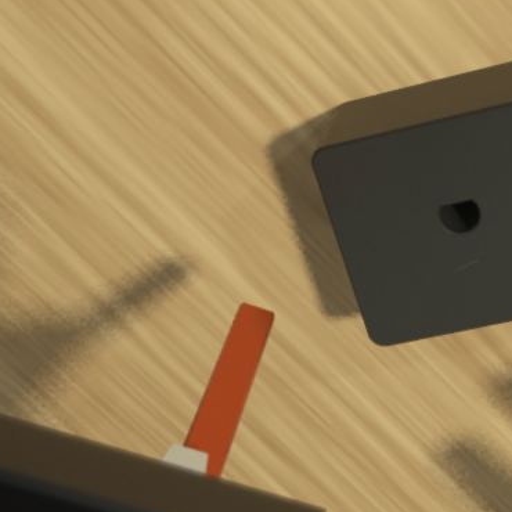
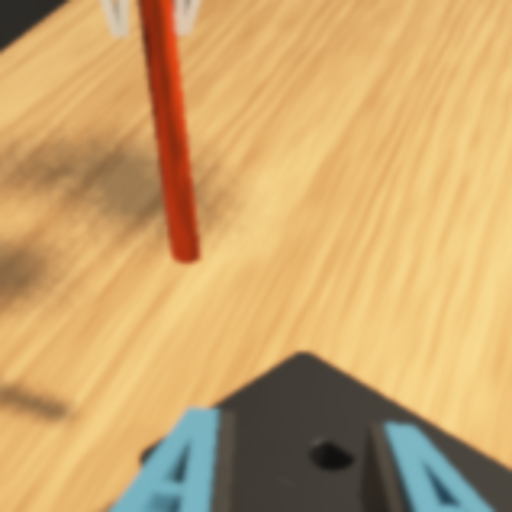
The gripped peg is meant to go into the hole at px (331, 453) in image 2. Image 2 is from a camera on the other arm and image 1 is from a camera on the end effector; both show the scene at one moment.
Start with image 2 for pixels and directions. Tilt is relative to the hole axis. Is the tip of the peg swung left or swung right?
It's swung right.
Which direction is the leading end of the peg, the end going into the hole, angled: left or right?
right
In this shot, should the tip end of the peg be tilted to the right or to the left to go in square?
It should be tilted to the left.
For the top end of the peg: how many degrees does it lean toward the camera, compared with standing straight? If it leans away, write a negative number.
+3°
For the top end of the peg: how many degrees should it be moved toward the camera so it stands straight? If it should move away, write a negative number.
-3°
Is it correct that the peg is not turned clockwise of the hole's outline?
No
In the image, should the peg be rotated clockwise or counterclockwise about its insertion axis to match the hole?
counterclockwise
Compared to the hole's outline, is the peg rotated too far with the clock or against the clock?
with
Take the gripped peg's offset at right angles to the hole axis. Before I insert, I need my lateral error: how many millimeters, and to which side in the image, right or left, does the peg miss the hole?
26.9 mm, left
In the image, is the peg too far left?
Yes
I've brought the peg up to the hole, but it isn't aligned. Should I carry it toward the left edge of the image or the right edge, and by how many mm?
The right edge, 26.9 mm
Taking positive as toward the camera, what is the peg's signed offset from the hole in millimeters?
-27.1 mm
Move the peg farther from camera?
No
